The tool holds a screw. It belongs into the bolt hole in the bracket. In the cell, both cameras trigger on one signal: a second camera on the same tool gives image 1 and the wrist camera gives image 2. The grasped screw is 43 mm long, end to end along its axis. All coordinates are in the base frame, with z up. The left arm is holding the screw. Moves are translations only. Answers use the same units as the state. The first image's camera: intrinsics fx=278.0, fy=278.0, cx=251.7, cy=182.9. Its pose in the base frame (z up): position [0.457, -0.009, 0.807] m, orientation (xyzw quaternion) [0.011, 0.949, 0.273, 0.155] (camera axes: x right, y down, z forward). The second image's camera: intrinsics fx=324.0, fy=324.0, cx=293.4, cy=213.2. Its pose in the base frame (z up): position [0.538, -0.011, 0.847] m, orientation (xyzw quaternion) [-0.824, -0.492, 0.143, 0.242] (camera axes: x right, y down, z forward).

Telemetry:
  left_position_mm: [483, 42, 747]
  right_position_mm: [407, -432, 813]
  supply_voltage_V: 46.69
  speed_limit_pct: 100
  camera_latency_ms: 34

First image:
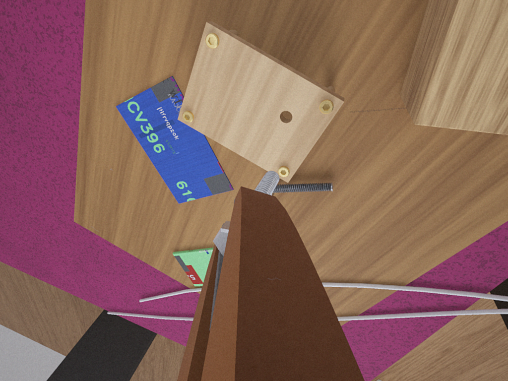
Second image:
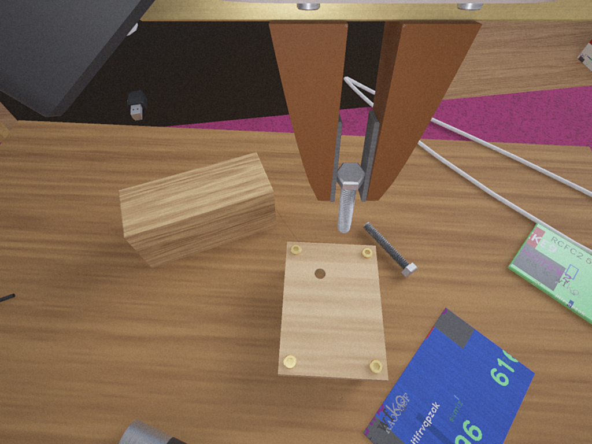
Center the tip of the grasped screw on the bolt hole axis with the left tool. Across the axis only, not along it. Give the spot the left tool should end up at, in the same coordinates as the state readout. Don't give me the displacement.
[485, 31, 747]
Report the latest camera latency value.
34 ms
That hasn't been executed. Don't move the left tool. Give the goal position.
[483, 42, 747]
